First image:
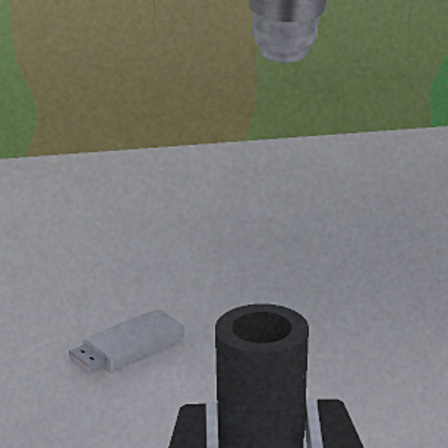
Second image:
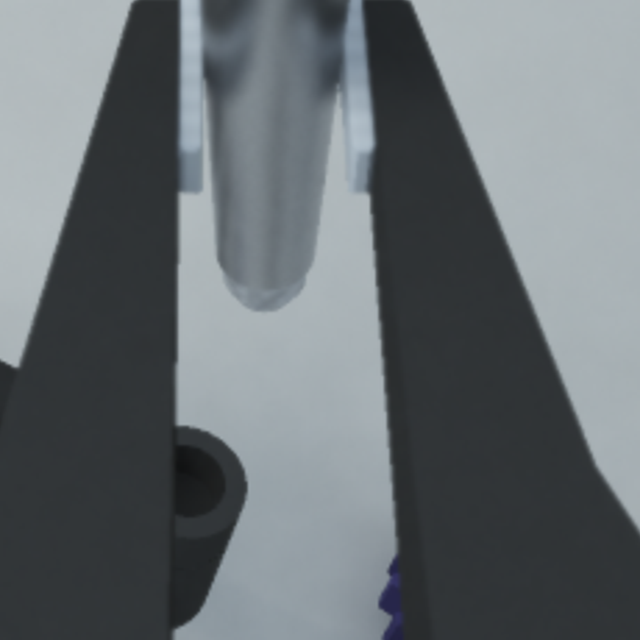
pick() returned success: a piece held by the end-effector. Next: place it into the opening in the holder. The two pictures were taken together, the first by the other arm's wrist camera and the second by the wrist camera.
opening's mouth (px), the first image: (261, 327)
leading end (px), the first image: (282, 51)
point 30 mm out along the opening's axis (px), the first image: (263, 142)
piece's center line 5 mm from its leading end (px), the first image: (286, 14)
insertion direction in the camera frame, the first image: [0.02, 0.81, 0.59]
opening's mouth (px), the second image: (186, 480)
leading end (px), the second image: (264, 288)
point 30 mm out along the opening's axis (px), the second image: (237, 333)
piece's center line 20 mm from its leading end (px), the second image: (268, 156)
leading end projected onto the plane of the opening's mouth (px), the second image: (187, 501)
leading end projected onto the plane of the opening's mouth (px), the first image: (277, 323)
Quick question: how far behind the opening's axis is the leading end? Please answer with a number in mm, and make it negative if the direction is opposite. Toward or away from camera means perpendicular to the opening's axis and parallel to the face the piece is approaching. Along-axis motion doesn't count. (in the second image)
-2.5
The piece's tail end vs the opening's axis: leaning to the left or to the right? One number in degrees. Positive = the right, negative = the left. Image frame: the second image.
-11
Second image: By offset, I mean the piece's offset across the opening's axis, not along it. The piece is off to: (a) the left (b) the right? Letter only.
b
